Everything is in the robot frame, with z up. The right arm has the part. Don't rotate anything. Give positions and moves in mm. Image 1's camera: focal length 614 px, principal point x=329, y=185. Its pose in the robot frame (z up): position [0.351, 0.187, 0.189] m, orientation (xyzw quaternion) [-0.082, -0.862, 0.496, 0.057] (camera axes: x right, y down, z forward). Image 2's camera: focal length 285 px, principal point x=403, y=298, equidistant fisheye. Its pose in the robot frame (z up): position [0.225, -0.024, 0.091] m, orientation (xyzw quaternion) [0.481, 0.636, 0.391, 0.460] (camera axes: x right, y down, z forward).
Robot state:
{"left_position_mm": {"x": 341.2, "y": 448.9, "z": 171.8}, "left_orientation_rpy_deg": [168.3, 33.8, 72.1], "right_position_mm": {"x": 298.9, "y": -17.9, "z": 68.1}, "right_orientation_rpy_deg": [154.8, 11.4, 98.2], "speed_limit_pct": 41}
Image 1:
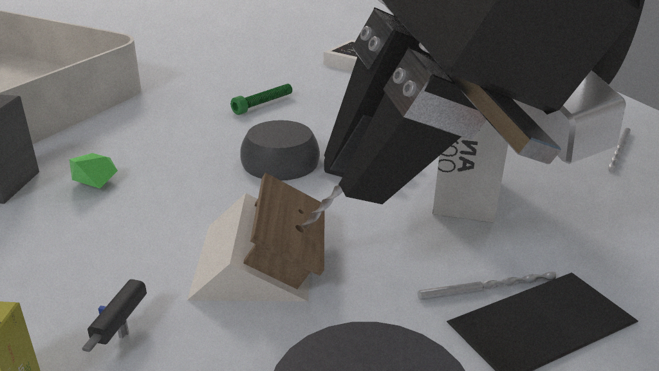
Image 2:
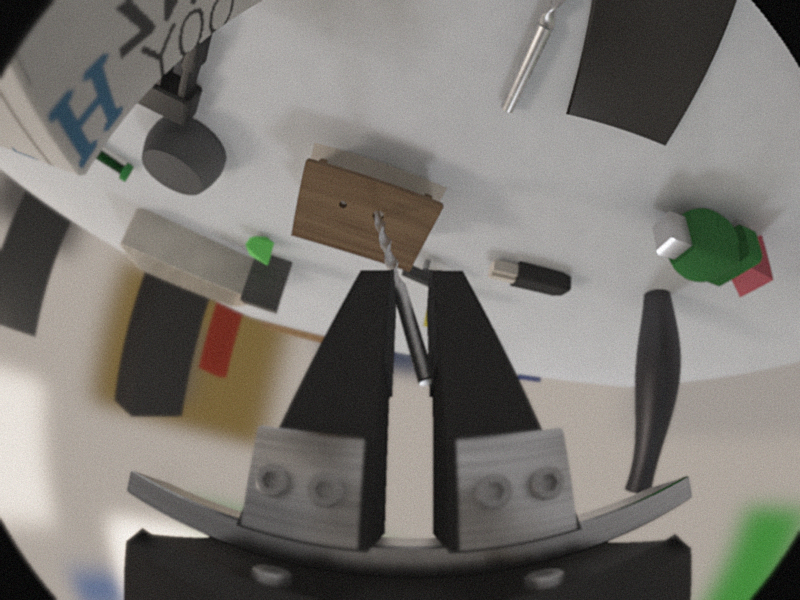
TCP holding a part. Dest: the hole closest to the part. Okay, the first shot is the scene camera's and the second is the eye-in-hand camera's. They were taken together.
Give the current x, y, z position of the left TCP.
{"x": 341.2, "y": 448.9, "z": 171.8}
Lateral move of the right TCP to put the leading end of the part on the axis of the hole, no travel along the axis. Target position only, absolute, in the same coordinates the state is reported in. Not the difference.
{"x": 300.0, "y": -17.7, "z": 68.8}
